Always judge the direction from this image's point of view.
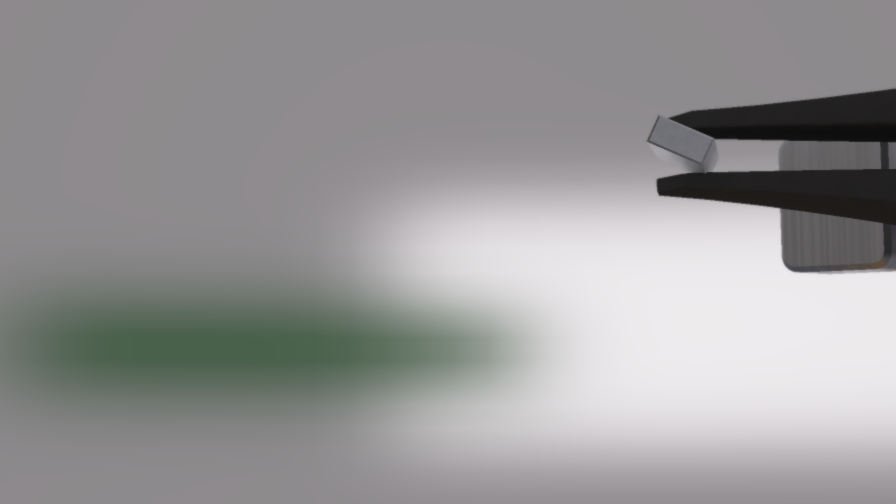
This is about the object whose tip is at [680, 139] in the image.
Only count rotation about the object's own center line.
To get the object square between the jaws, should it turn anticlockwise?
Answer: yes
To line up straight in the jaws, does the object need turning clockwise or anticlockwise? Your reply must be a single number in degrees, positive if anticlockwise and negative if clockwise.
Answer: 26
